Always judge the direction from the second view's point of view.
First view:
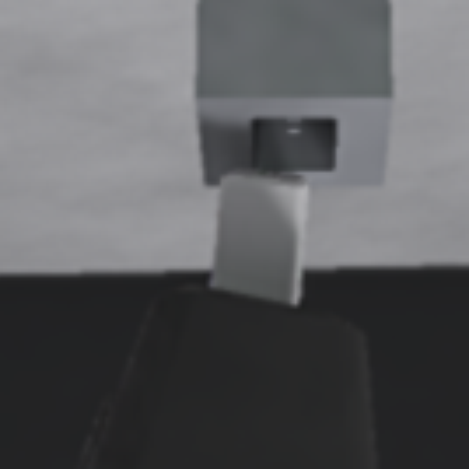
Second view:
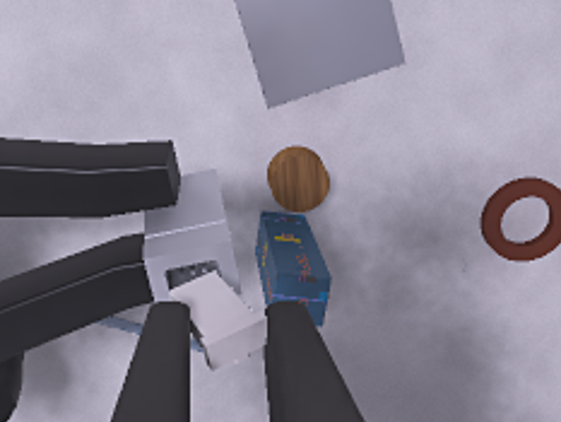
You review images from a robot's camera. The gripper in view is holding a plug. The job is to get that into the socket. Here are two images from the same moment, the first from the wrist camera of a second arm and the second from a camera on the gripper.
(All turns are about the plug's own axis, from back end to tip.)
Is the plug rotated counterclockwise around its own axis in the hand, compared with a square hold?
Yes
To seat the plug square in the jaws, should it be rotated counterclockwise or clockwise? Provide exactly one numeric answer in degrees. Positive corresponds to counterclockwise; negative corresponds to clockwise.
-13
